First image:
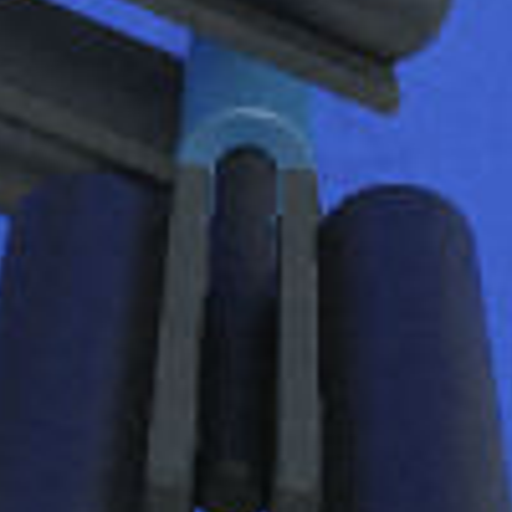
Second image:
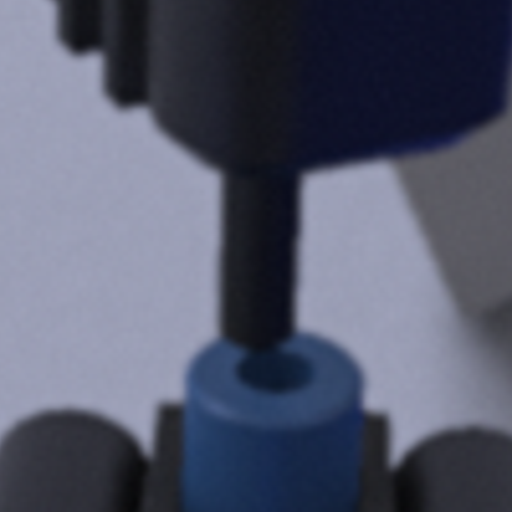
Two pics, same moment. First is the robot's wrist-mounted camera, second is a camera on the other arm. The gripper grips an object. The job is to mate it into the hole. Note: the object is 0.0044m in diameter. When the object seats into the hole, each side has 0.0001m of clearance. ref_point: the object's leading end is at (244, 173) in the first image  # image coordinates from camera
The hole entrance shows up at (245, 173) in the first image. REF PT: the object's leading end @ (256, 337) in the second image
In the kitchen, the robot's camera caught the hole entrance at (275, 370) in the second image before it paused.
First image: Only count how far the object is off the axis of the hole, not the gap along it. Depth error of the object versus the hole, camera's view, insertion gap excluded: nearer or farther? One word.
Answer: nearer
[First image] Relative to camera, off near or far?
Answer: Near
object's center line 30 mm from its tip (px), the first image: (235, 415)
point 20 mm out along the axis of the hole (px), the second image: (290, 43)
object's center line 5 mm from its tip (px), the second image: (259, 258)
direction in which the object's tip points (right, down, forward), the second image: [-0.05, 0.85, 0.52]
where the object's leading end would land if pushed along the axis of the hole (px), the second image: (254, 376)
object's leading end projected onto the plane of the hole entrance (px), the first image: (245, 156)
